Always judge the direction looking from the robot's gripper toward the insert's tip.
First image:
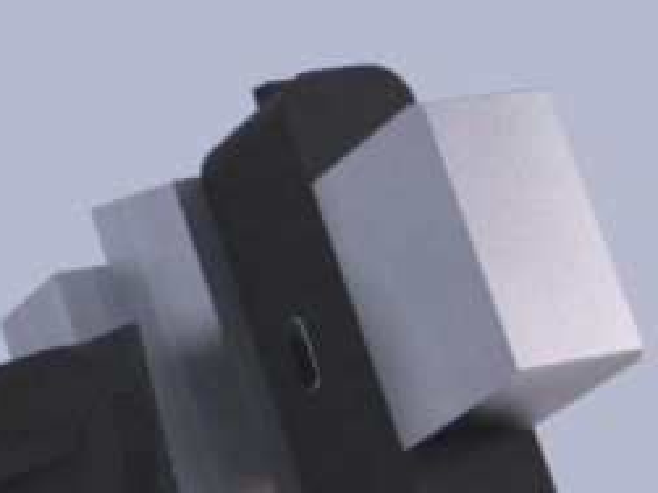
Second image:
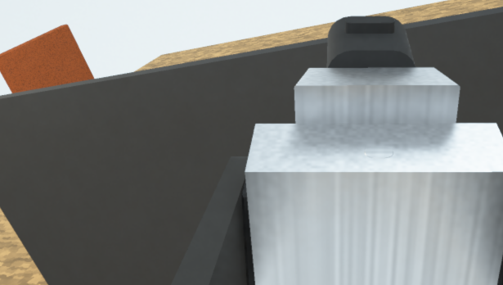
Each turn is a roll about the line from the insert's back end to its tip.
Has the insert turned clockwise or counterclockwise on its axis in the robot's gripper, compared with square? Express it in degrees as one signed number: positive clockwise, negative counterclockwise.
0
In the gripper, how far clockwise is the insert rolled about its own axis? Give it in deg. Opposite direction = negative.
0
